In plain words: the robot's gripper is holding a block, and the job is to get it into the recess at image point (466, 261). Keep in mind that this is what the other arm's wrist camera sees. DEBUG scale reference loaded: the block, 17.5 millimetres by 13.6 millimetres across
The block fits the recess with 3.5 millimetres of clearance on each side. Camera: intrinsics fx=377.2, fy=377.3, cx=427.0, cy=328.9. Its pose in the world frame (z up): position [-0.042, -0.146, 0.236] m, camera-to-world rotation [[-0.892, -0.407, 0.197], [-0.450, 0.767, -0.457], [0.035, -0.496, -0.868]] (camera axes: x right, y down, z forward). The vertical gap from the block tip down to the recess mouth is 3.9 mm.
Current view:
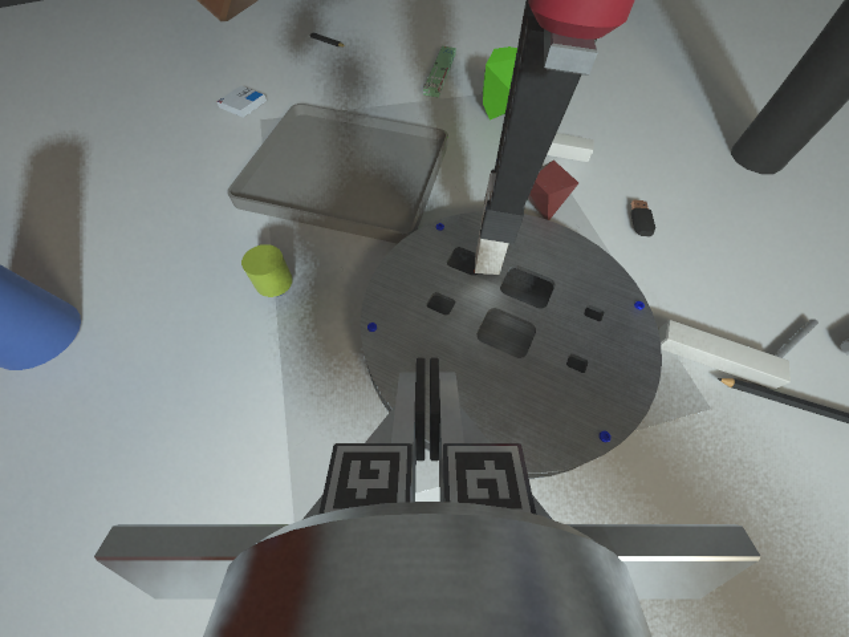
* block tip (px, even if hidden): [487, 266]
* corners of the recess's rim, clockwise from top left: [456, 245], [486, 257], [475, 277], [444, 264]
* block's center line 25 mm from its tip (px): [491, 245]
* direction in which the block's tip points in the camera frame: [0.02, 0.39, 0.92]
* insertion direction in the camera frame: [-0.03, 0.50, 0.87]
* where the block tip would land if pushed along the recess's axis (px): [486, 269]
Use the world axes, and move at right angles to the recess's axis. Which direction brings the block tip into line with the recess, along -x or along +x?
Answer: +x
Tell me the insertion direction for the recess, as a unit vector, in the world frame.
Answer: [0.00, 0.00, -1.00]
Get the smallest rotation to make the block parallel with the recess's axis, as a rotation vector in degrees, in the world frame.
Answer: [8, 0, 0]
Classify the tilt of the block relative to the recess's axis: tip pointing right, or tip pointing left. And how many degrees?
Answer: right, 1°
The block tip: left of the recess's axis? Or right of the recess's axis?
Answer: right
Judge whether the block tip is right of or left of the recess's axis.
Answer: right
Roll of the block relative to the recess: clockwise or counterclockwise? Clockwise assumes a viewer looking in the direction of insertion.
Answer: counterclockwise
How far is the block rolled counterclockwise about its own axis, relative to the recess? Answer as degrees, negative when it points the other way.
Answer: +22
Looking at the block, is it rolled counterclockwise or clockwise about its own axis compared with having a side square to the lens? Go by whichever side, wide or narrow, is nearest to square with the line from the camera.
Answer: counterclockwise
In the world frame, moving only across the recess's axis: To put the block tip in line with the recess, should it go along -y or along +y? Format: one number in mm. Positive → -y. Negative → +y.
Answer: +1
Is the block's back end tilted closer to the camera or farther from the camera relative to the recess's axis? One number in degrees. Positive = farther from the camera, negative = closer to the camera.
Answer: -7
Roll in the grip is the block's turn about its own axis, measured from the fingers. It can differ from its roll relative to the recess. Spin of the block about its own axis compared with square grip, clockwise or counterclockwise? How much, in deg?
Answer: counterclockwise, 4°
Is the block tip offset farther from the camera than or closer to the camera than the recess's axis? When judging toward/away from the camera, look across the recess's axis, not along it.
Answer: closer
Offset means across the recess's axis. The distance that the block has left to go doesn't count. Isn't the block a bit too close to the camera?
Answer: Yes
